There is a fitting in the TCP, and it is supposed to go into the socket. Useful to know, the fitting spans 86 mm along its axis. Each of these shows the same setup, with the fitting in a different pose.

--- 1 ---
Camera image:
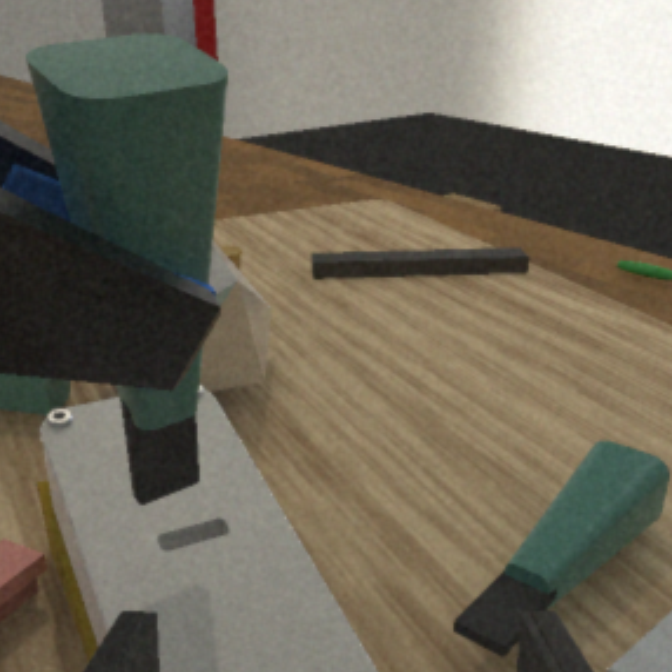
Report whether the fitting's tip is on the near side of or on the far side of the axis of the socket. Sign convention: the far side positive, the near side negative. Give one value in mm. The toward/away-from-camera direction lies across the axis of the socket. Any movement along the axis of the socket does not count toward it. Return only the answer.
-1.4

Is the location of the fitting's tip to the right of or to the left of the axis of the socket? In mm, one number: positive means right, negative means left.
-5.3

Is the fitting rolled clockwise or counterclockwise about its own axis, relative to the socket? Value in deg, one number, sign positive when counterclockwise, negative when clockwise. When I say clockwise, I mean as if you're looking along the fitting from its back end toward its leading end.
8

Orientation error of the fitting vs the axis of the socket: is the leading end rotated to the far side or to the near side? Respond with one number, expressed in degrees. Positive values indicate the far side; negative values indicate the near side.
1

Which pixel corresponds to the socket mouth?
(193, 534)

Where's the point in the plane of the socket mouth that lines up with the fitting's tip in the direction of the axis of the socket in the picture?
(169, 540)

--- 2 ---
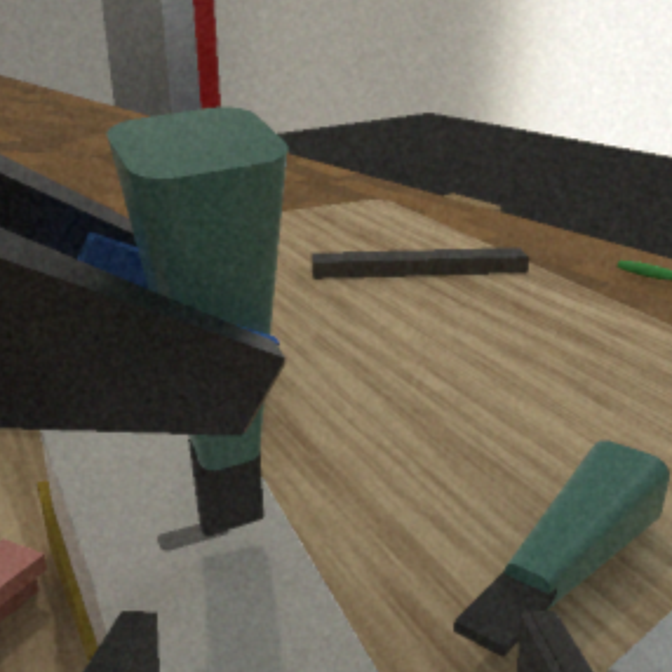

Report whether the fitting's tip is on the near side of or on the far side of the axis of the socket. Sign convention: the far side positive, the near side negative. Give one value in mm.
-1.5

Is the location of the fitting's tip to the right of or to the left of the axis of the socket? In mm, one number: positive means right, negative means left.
8.5

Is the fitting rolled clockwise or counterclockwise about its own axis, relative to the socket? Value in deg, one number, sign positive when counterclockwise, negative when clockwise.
-1

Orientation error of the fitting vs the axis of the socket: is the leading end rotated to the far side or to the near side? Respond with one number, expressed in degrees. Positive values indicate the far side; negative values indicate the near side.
1

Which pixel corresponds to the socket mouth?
(193, 534)

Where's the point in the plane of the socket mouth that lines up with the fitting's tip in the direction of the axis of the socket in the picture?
(232, 538)

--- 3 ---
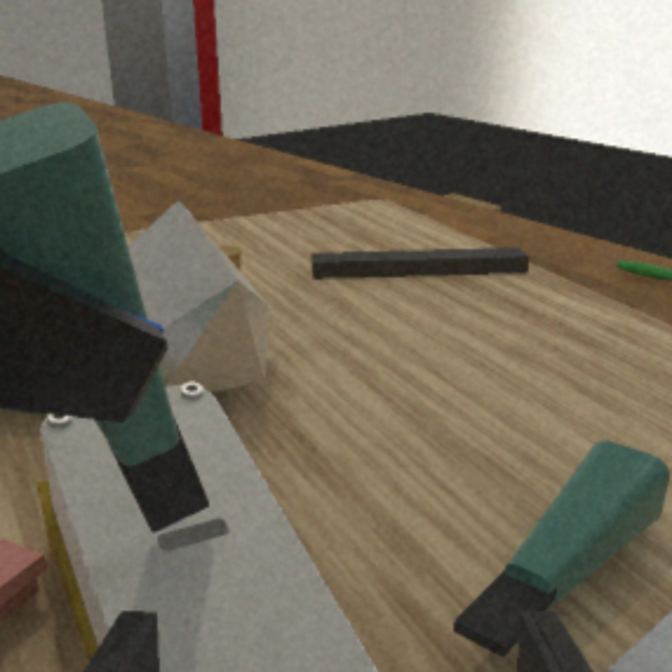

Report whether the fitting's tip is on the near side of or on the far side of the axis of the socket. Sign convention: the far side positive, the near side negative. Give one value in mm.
1.4

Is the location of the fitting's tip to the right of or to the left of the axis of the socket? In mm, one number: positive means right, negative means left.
-2.9

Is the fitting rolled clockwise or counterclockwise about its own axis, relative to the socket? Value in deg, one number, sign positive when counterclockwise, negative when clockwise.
0

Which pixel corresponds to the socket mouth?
(193, 534)

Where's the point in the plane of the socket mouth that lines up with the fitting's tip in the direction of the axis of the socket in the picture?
(180, 530)

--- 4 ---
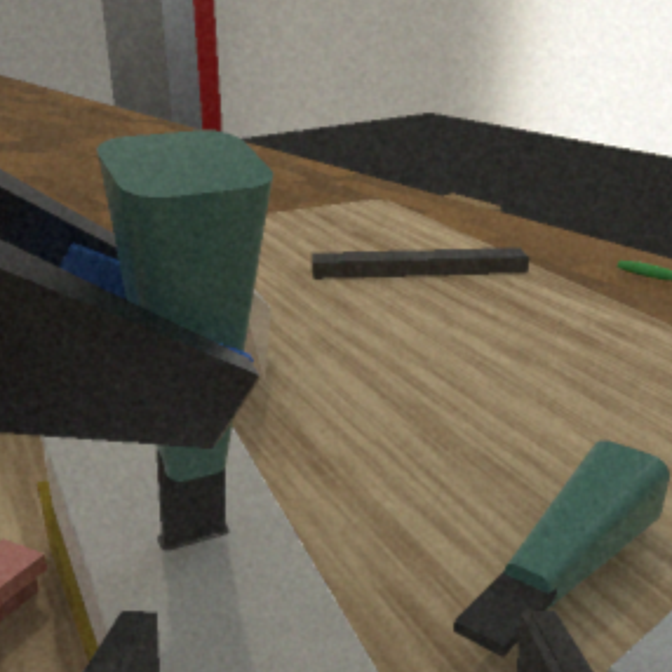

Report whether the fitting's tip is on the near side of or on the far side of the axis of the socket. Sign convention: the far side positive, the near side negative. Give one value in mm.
0.0

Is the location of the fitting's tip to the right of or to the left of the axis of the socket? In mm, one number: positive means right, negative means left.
0.0

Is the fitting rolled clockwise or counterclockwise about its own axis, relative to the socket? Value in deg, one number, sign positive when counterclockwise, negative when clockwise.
0

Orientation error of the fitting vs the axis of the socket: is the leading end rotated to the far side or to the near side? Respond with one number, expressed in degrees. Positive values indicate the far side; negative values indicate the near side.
0

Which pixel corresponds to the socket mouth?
(193, 534)

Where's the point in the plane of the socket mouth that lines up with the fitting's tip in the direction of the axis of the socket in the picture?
(193, 534)

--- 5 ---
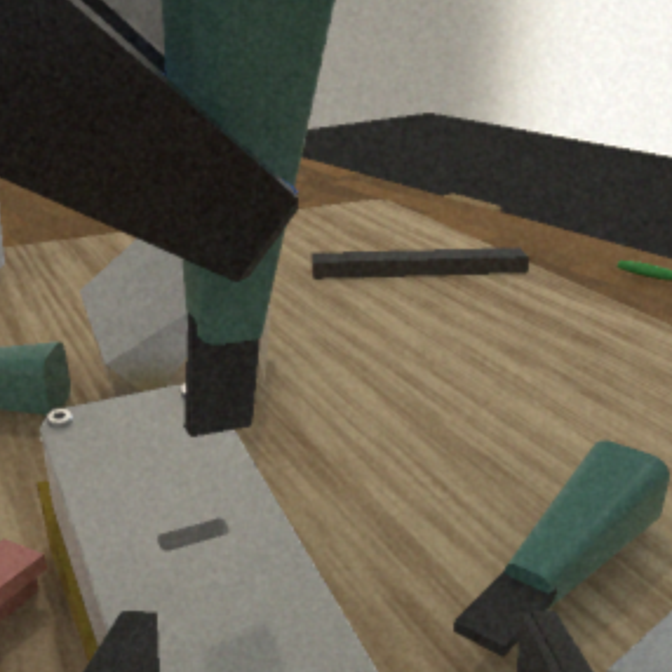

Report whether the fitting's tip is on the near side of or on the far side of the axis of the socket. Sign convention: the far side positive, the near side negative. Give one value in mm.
2.0

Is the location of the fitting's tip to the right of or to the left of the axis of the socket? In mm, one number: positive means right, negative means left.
5.5

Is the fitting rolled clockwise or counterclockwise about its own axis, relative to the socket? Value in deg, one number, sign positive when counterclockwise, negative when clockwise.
2

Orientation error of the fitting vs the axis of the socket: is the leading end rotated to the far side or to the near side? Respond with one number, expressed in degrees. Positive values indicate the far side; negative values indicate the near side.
-7

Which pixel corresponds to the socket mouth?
(193, 534)

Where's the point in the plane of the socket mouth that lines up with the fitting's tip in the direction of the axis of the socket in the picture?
(218, 527)

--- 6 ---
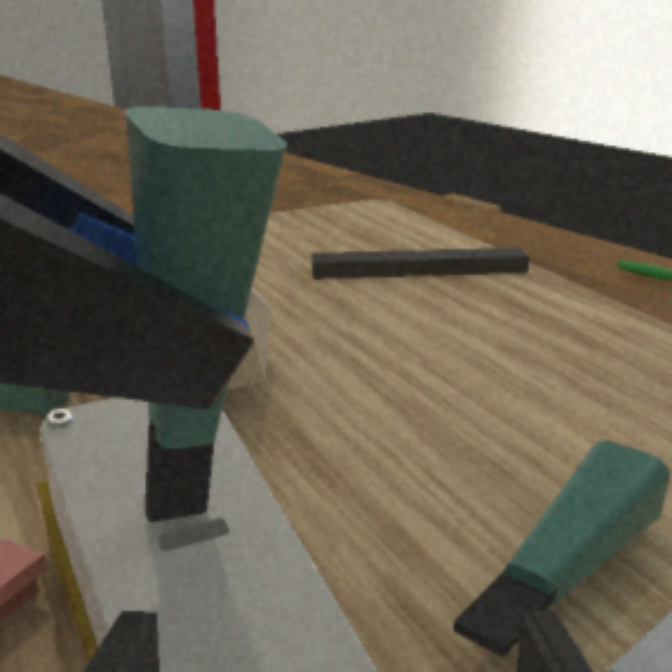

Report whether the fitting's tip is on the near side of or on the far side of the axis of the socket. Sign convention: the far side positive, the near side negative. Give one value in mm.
5.8

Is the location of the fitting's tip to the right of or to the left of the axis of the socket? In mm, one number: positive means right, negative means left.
-3.8

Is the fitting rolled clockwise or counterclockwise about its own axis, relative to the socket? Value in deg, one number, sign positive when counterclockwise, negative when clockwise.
-1

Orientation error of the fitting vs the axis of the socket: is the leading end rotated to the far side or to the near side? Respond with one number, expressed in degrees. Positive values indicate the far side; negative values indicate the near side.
-6

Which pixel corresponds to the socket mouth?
(193, 534)

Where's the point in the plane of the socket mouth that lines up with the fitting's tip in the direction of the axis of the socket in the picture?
(176, 516)

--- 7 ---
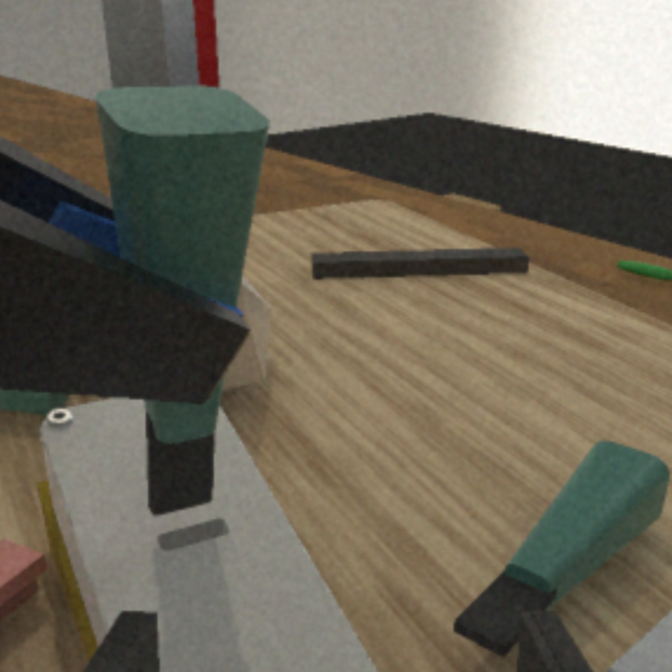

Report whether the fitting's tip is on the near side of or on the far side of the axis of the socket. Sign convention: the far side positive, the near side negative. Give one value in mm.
3.6

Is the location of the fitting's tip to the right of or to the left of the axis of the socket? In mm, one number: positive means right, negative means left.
-2.6

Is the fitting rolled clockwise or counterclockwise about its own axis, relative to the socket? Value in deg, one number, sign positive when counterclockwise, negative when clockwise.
1

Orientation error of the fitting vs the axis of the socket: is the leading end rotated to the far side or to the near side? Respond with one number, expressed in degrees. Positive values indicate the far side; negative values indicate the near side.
-2

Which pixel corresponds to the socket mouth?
(193, 534)

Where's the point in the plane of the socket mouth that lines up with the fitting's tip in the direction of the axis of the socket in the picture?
(181, 523)

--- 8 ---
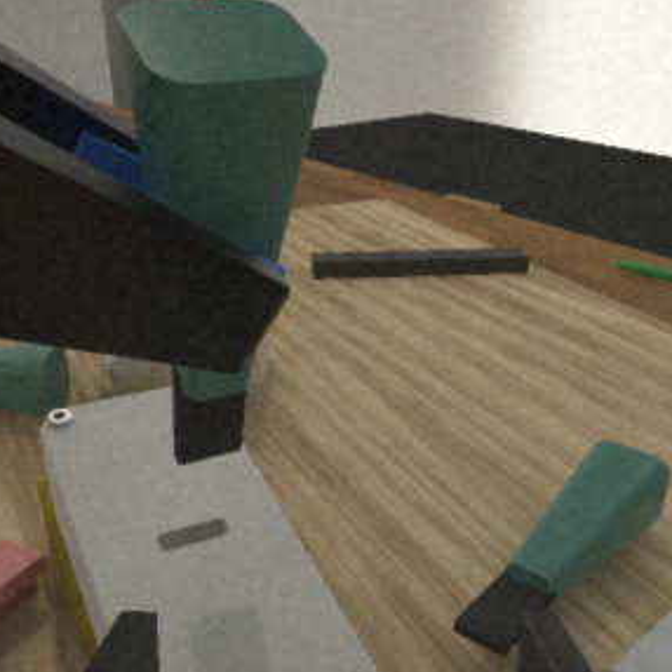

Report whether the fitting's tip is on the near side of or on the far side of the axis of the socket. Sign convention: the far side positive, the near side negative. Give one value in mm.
1.5

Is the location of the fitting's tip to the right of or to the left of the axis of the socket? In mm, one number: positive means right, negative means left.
3.4

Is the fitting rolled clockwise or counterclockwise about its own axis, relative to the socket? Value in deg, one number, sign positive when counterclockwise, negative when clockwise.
0

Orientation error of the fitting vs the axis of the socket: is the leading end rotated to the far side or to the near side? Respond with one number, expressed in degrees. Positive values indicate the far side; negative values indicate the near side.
9

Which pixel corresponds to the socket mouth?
(193, 534)

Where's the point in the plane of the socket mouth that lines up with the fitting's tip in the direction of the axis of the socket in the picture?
(208, 529)
